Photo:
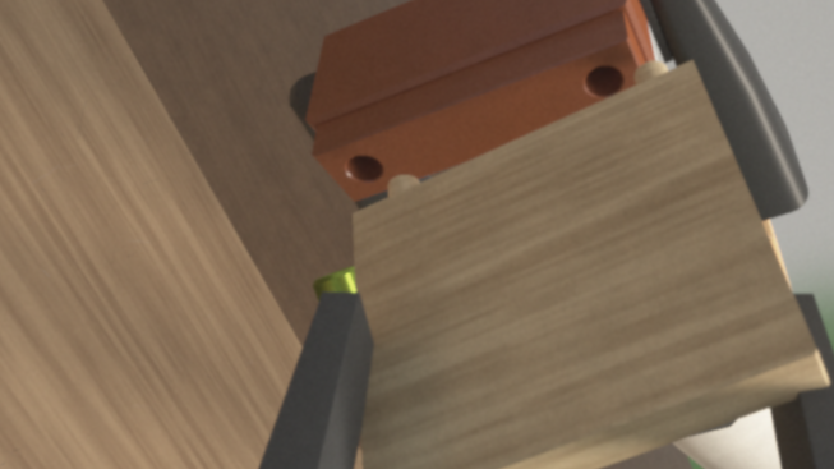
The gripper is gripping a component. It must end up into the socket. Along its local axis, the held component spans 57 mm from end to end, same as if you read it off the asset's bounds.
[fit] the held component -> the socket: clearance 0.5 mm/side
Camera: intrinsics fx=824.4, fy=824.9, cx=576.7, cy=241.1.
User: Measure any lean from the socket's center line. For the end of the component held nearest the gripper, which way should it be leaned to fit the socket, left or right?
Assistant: left
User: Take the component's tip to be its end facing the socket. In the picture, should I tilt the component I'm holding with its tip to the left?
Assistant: No
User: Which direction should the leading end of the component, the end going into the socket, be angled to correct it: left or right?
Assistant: right
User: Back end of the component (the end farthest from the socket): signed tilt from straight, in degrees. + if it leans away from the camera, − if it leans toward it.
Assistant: 3°
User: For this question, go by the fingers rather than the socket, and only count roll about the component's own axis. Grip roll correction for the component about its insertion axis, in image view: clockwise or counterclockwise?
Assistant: clockwise
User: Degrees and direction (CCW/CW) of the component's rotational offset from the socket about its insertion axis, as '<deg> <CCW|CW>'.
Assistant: 2 CCW
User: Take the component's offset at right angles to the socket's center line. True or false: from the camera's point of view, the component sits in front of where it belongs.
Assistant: True
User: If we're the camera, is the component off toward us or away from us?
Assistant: toward us
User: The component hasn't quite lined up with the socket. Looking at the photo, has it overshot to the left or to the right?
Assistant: It has overshot to the right.
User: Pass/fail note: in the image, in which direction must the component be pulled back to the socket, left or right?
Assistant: Left
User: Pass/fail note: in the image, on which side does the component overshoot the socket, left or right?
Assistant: Right
